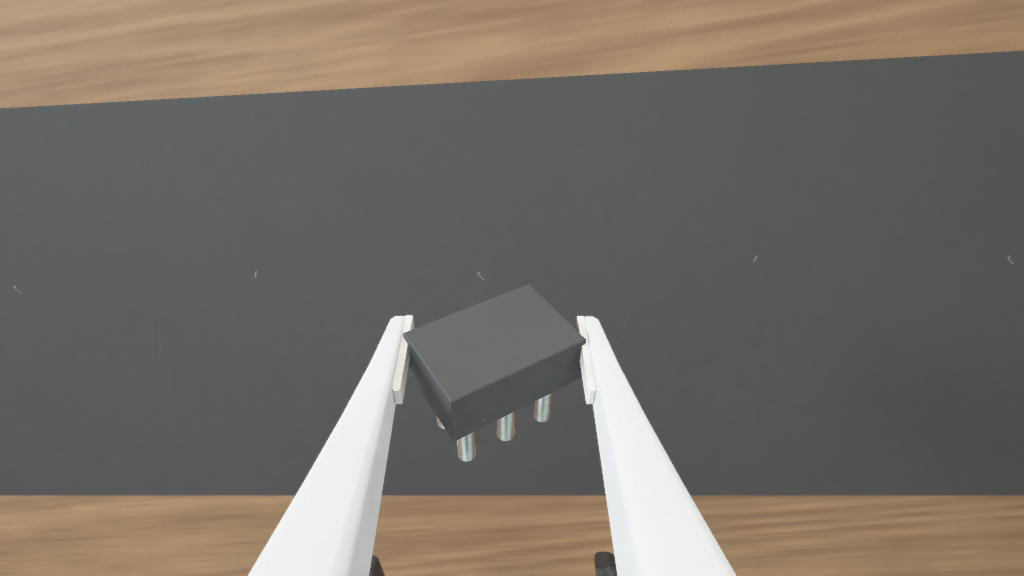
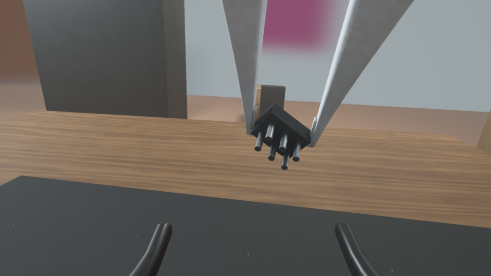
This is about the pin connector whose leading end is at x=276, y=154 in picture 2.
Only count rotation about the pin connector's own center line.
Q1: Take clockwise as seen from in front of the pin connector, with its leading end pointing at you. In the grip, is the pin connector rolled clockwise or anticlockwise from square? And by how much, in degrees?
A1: 31° clockwise
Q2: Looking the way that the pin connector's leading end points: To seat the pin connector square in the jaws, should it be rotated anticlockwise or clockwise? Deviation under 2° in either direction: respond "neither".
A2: Clockwise
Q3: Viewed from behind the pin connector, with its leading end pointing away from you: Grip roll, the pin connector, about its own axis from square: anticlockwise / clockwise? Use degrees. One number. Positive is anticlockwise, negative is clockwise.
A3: 31
